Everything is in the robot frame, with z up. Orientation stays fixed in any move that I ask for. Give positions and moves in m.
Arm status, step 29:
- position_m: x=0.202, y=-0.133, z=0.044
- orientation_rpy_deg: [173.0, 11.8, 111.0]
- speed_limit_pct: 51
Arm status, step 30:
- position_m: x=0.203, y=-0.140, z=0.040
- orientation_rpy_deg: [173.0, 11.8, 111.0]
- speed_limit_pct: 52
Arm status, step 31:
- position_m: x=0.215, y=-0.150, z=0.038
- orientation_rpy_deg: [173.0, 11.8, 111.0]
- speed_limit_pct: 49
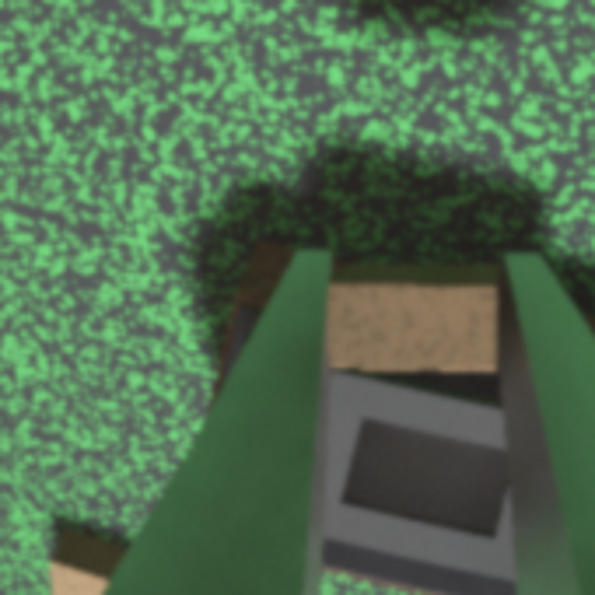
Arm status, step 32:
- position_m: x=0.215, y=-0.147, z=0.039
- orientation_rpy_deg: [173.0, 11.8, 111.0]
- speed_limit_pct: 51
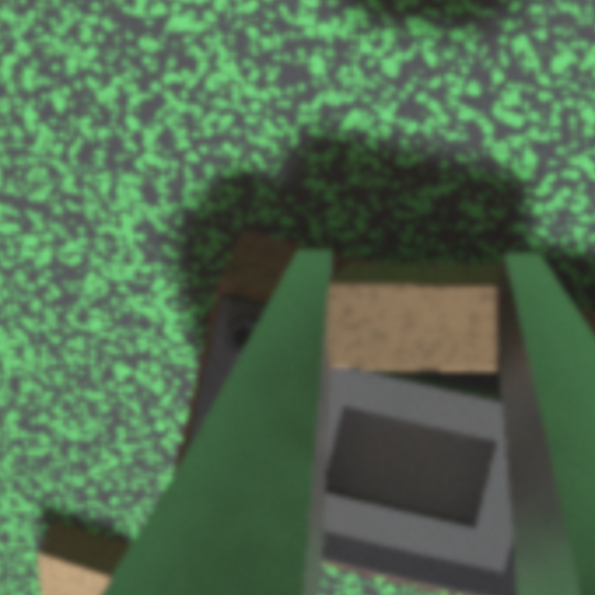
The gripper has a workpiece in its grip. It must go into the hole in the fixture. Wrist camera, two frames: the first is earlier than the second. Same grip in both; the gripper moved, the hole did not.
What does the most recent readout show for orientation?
[173.0, 11.8, 111.0]
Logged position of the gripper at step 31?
x=0.215, y=-0.150, z=0.038
